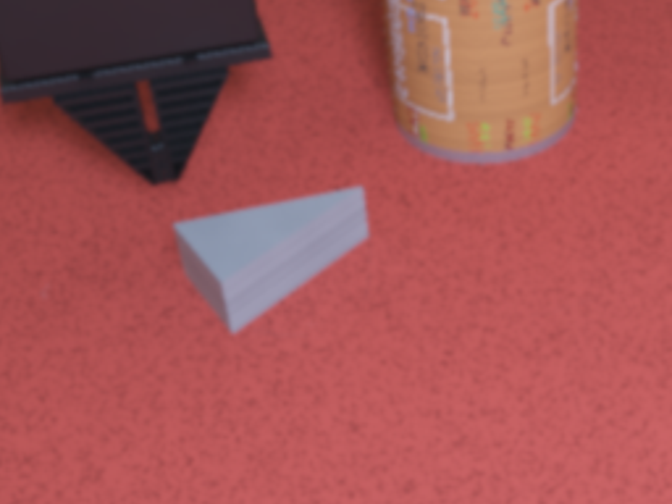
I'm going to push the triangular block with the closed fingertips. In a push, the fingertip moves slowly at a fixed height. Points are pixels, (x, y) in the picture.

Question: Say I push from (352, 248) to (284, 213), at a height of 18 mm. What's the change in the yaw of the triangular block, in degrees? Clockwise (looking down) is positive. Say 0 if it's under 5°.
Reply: -44
